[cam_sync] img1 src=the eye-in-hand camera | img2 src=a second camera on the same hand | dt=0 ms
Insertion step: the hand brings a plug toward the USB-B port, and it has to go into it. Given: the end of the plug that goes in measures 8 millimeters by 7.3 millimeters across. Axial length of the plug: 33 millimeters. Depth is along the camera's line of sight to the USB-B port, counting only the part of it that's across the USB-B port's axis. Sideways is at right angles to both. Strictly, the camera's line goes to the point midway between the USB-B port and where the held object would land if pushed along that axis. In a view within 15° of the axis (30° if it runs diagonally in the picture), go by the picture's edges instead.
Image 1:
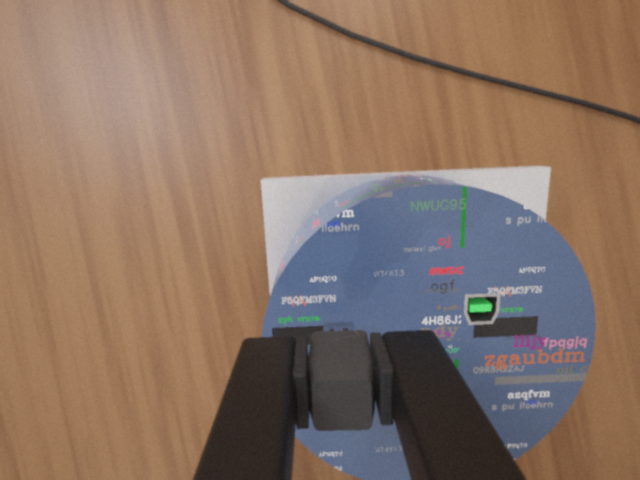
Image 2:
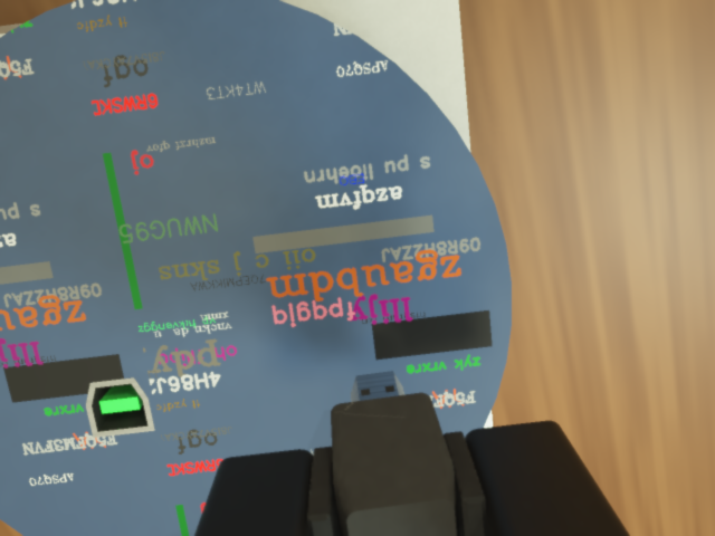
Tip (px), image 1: (338, 334)
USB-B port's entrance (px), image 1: (481, 309)
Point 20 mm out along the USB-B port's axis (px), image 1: (515, 343)
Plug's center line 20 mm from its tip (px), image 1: (340, 370)
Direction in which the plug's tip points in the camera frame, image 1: [0.03, -0.16, 0.99]
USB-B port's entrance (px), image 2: (118, 407)
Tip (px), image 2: (377, 393)
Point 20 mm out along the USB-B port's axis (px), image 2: (71, 470)
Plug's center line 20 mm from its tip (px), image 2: (390, 471)
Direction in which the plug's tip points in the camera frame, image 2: [-0.06, -0.31, 0.95]
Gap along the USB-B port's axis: 9.2 mm
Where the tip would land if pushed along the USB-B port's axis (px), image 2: (374, 370)
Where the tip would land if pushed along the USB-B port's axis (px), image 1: (336, 319)
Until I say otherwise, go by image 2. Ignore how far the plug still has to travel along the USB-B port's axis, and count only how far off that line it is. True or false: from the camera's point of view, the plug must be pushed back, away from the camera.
True
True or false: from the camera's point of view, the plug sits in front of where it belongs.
True
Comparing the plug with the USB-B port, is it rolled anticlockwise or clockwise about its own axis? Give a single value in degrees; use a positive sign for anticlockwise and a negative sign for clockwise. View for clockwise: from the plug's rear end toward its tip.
0
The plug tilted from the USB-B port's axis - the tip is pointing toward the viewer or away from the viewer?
Toward
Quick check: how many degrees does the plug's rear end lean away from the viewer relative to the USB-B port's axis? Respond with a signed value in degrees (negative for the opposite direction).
3
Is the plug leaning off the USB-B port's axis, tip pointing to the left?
Yes
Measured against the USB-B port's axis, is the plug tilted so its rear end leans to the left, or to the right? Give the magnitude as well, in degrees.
4° right
